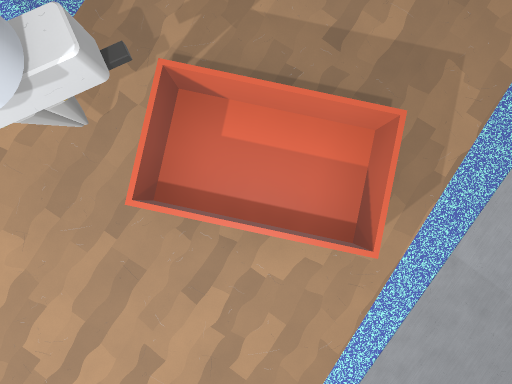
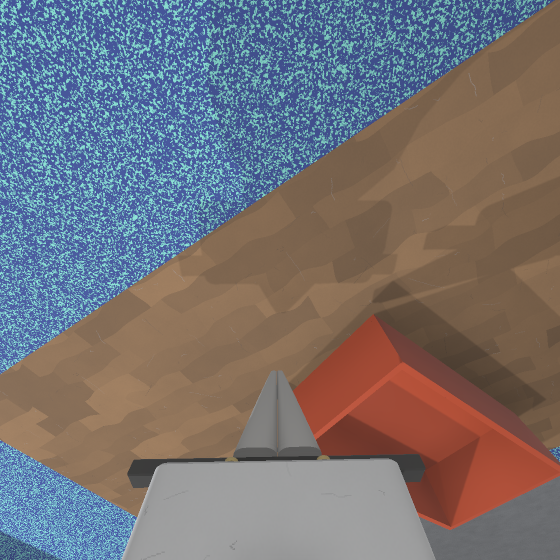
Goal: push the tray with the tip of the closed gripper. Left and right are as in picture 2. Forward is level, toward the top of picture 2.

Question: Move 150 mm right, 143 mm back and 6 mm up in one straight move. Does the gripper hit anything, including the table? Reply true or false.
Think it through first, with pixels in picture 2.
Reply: Path of the gripper's tip: (276, 376) to (469, 514)
Height above the table: 40 mm to 46 mm
After 39 mm, a finger hits the tray at (331, 421).
Answer: true
